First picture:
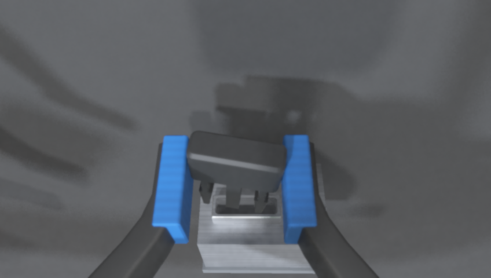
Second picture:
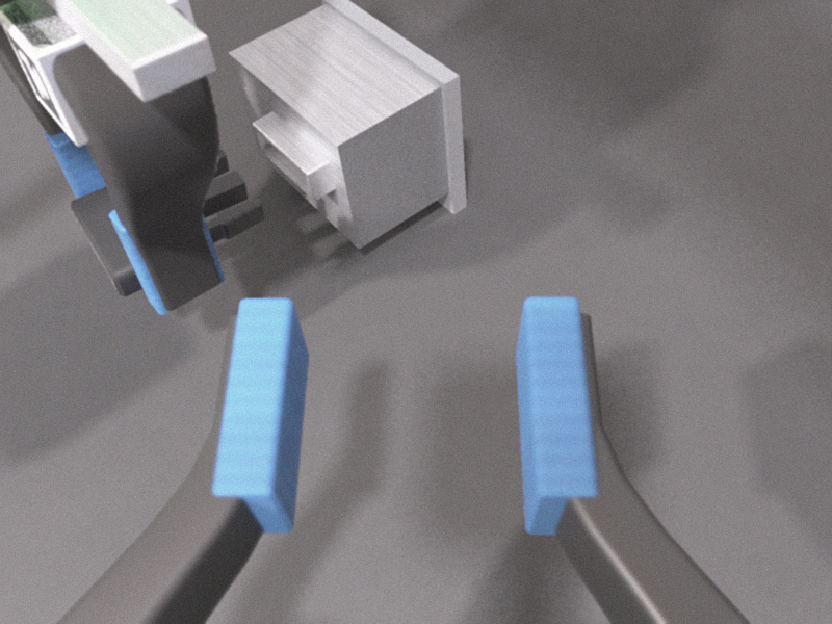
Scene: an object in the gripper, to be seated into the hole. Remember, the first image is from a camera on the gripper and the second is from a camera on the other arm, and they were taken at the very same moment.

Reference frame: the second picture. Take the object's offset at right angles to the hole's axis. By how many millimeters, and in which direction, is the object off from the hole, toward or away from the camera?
5.9 mm toward the camera
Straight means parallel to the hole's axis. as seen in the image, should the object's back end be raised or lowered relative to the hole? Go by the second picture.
it should be lowered.
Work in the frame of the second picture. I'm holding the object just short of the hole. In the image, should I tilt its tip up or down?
Up
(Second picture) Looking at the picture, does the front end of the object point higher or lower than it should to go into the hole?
lower
